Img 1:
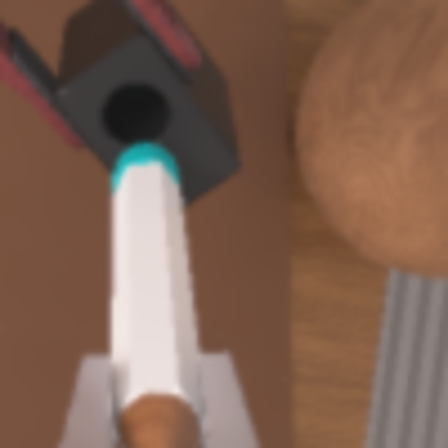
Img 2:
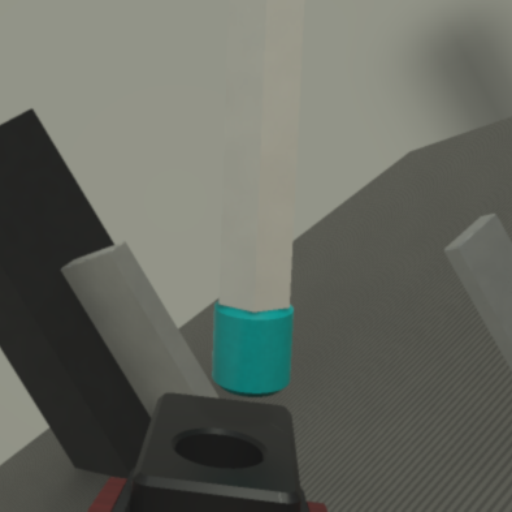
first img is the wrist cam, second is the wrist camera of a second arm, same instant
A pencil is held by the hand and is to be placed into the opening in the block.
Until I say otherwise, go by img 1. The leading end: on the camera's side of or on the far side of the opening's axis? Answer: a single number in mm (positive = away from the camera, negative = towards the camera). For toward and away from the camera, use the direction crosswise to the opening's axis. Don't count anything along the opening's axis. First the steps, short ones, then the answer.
Img 1: leading end at [146, 173], opening at [136, 116]
Img 2: leading end at [250, 384], opening at [219, 447]
Let g be the gap along the axis, d the offset away from img 1's camera, and s the offset to the right in img 1
s ≈ 1.6 mm
In img 1 it looks 9.4 mm out along the axis: 0.31 g + 0.95 d - 0.01 s = 9.4
In img 2 it looks 8.5 mm out along the axis: 0.92 g + 0.31 d + 0.23 s = 8.5
Solving: g = 6.2 mm, d = 7.9 mm
Answer: 7.9

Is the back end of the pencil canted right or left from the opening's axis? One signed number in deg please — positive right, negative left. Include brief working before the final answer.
Leading end at [146, 173]
50 mm back along its center line: [150, 267]
If it were straight, that would be at [148, 296]
The difference has a component of 2.5 px right
At about 7.16 px/mm, that's 2.5 / 7.16 = 0.3 mm
Its back end leans asin(0.3 / 50) = 0° that way
Answer: 0

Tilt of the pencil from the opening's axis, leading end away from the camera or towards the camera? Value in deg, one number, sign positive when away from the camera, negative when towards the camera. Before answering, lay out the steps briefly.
Leading end at [146, 173]
50 mm back along its center line: [150, 267]
If it were straight, that would be at [148, 296]
The difference has a component of 28.7 px towards the camera
At about 6.54 px/mm, that's 28.7 / 6.54 = 4.4 mm
Its back end leans asin(4.4 / 50) = 5° that way, so its leading end points away from the camera
Answer: 5
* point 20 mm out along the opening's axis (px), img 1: [136, 156]
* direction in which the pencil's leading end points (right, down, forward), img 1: [-0.01, -0.34, 0.94]
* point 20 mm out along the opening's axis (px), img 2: [234, 292]
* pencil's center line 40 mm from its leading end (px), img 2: [263, 82]
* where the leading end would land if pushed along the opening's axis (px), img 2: [246, 428]
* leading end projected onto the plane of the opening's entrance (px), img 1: [146, 160]
